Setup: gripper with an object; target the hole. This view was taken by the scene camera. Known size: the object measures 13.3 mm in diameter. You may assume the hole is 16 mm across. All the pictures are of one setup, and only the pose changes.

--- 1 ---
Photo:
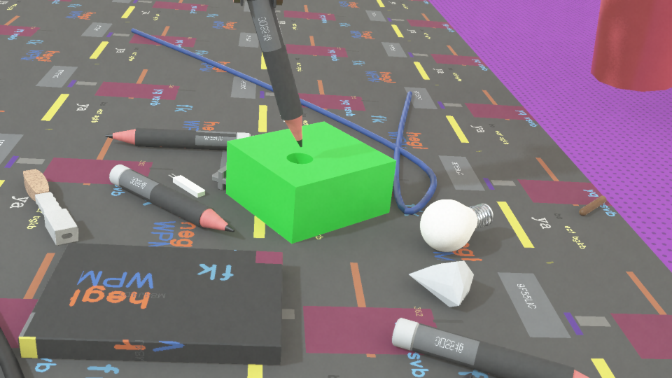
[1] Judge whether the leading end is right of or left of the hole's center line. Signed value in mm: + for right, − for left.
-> 0.3

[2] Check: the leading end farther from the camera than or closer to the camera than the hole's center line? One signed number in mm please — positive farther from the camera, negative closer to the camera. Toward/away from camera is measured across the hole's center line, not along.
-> -2.0

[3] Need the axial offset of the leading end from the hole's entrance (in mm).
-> 8.4 mm

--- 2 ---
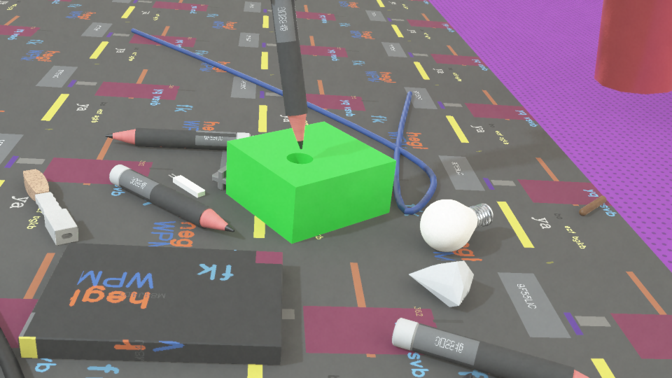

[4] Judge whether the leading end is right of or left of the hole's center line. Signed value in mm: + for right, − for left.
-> 0.5

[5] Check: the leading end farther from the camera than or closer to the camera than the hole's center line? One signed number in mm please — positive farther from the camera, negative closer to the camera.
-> -2.7

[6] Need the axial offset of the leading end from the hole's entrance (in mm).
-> 7.3 mm

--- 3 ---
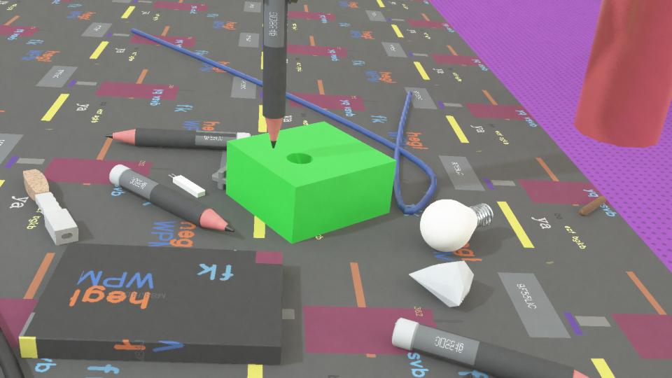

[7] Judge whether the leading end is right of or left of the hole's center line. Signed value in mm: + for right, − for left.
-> -16.0

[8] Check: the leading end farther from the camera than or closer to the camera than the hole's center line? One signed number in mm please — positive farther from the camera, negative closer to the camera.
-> -2.7

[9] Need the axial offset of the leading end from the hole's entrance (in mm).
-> 6.8 mm

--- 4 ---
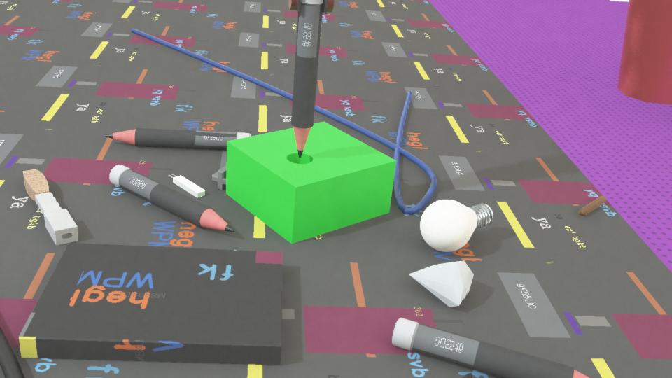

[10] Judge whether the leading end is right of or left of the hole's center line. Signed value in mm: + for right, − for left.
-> 0.0

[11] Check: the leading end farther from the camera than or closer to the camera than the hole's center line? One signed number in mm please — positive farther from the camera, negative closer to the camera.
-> 0.0

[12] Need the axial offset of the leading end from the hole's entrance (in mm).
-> 0.8 mm

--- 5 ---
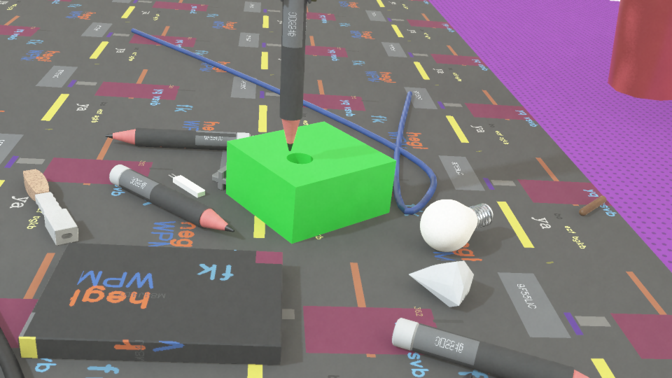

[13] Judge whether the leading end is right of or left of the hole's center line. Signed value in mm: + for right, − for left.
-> -6.2

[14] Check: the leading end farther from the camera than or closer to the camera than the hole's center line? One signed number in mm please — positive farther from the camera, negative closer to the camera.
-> -5.1

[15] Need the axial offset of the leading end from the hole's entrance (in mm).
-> 6.6 mm

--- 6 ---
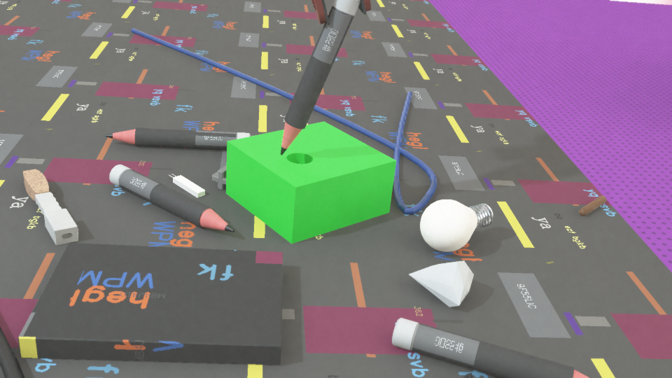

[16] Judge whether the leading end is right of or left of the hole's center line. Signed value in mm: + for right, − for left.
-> -11.2

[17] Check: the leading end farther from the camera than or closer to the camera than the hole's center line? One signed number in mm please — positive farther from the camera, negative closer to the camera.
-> -1.7

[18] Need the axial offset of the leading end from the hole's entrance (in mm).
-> 2.3 mm

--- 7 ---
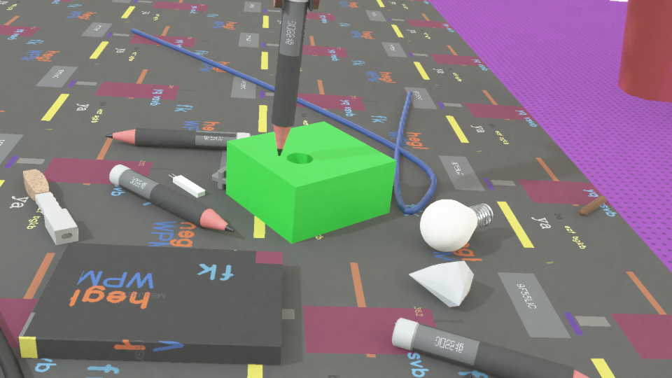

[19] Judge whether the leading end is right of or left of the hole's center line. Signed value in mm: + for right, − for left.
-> -12.3

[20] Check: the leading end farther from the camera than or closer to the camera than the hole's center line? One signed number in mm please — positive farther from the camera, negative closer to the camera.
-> -5.4

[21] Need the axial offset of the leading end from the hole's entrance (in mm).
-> 3.2 mm

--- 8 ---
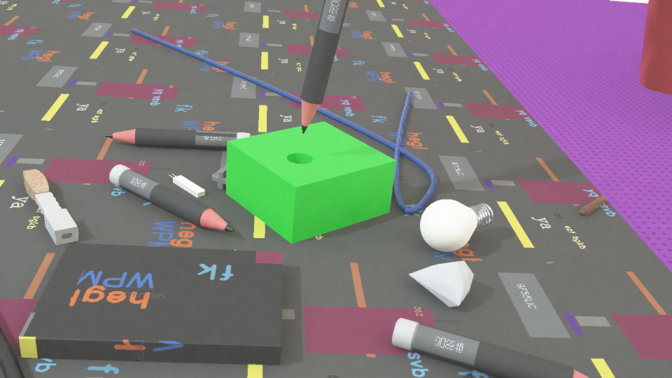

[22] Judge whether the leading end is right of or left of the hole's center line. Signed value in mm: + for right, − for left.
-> 0.8

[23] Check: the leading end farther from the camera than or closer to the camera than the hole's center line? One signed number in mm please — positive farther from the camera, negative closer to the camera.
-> -0.1

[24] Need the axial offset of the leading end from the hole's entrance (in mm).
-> 16.3 mm
